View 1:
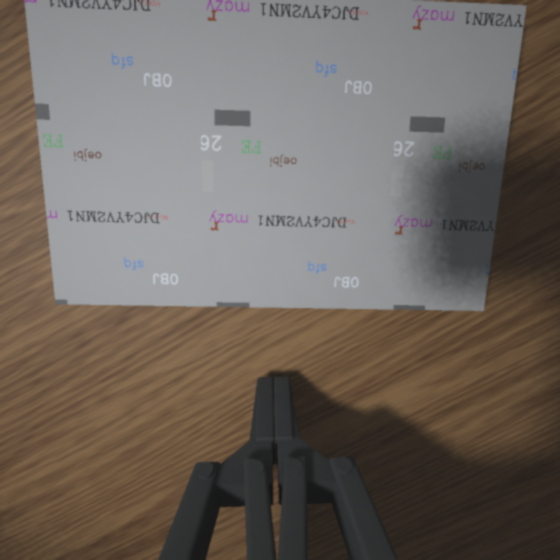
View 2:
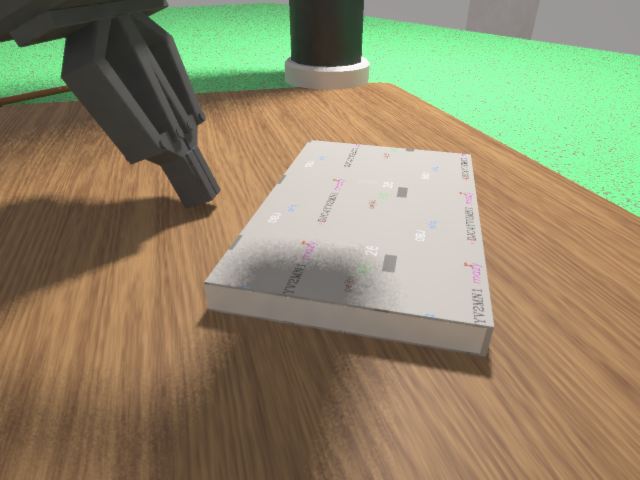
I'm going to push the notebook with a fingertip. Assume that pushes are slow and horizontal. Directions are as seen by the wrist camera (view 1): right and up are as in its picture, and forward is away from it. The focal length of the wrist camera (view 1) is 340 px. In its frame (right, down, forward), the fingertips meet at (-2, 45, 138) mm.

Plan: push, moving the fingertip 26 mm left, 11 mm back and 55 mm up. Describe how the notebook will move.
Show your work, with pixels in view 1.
The push goes from (273, 390) to (204, 252).
In view 1, it goes mostly up.
The center of mass is at (276, 166).
The push's line passes left of the center of mass.
Pushing up, left of the center of mass, turns it clockwise.
Answer: It slides, and turns clockwise by about 15° (seen from above).
